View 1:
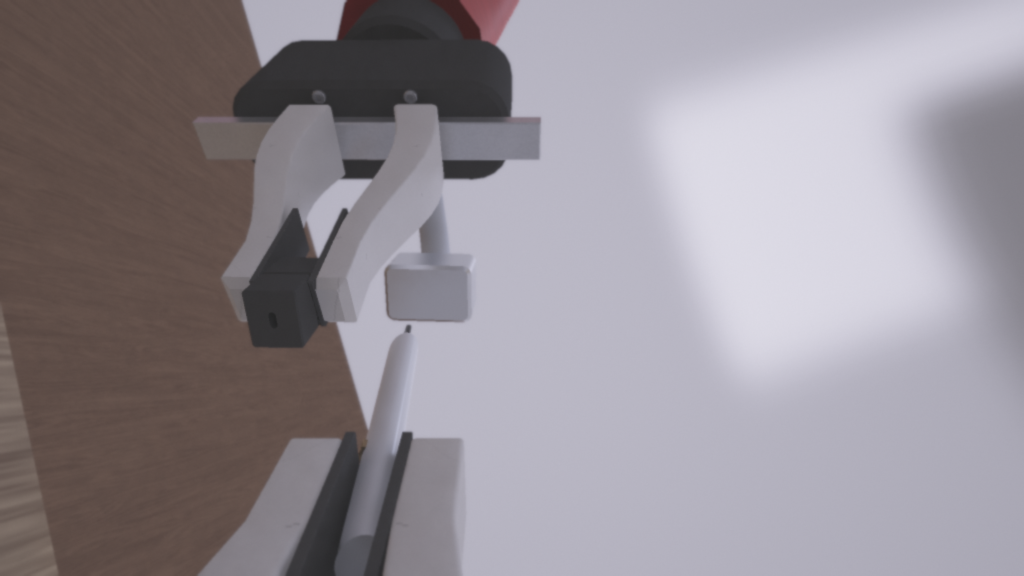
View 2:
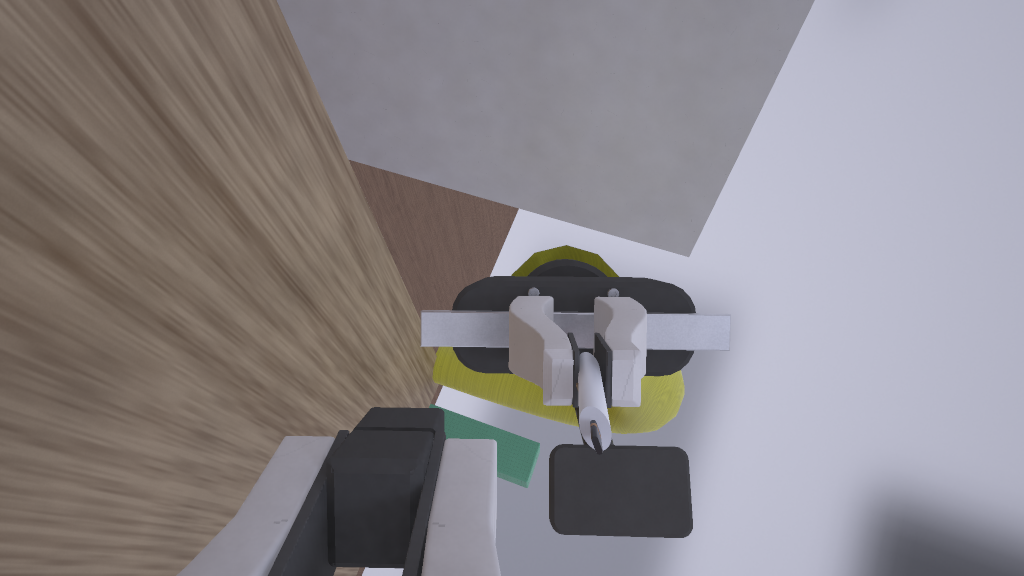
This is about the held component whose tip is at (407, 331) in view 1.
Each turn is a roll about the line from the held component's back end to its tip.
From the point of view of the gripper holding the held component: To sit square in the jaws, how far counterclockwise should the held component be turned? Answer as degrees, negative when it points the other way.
21

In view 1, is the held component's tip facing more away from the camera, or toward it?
away

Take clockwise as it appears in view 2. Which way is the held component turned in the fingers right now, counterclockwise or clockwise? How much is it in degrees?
counterclockwise, 21°

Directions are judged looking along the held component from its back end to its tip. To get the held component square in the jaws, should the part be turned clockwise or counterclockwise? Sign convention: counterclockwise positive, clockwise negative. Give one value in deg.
21
